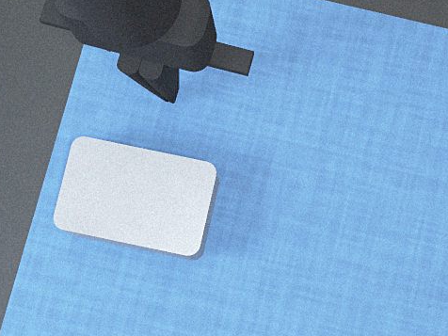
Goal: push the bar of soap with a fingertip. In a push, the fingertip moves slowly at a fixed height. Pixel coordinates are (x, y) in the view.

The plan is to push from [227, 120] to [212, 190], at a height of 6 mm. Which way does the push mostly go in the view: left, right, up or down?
down

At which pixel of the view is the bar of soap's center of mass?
[138, 199]

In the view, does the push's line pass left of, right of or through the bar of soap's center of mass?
Right of it

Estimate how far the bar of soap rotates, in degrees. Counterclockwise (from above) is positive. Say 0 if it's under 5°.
-17
